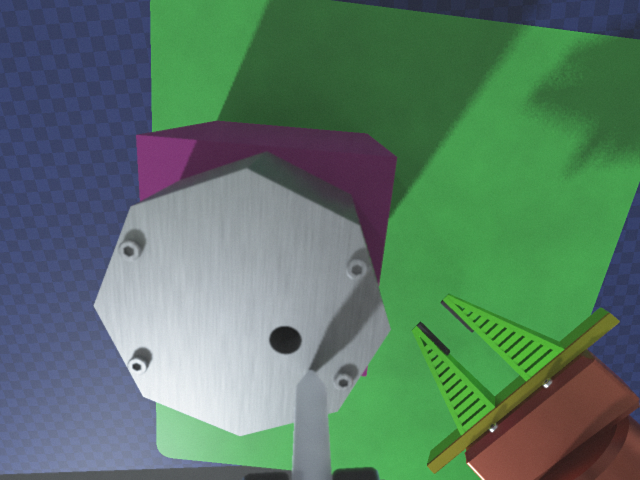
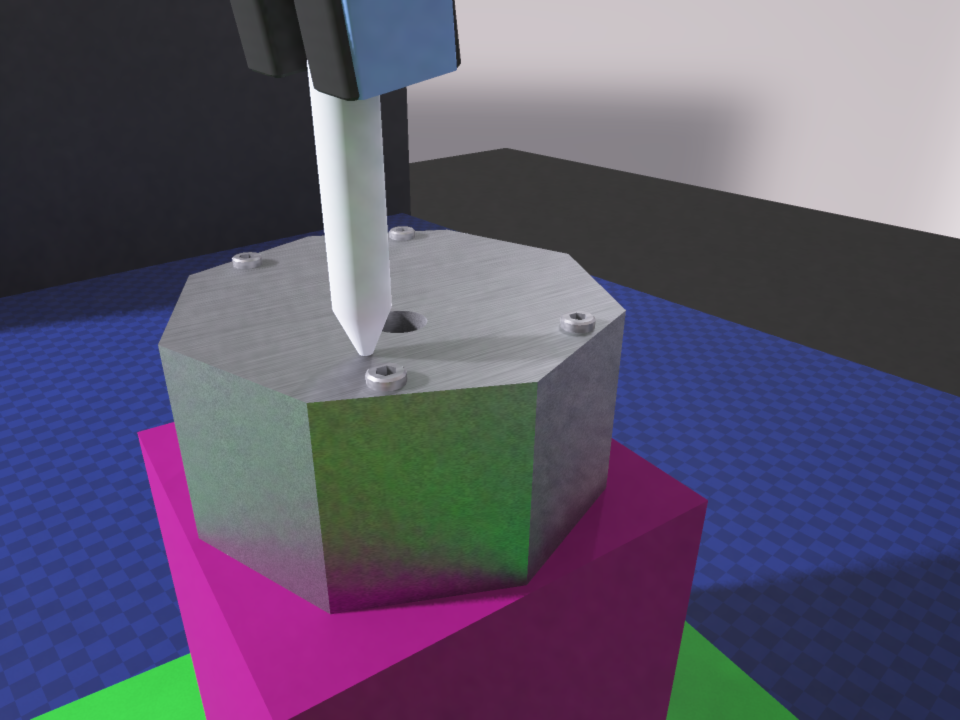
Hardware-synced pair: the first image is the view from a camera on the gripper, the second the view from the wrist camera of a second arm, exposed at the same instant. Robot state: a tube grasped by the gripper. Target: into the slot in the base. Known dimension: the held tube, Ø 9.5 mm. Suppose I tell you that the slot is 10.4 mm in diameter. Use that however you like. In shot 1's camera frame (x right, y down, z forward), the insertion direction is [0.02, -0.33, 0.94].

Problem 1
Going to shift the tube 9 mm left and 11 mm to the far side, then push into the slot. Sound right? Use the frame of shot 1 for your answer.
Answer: No. That move goes the wrong way. Tilt the tube's rear end 2 degrees left, pivoting on its tip. Shift the tube 9 mm left and 11 mm to the near side. Then push it straight in.
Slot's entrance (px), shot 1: (285, 340)
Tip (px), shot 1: (310, 372)
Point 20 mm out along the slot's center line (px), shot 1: (278, 379)
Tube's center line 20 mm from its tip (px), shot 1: (311, 417)
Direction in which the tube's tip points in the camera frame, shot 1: [-0.02, -0.36, 0.93]
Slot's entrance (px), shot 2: (399, 321)
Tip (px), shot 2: (366, 352)
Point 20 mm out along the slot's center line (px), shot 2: (394, 215)
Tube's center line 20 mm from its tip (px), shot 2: (357, 239)
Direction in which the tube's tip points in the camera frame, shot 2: [-0.01, 0.87, 0.49]
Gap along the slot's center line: 0 mm
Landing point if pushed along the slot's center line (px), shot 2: (366, 353)
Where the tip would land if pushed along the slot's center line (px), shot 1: (310, 372)
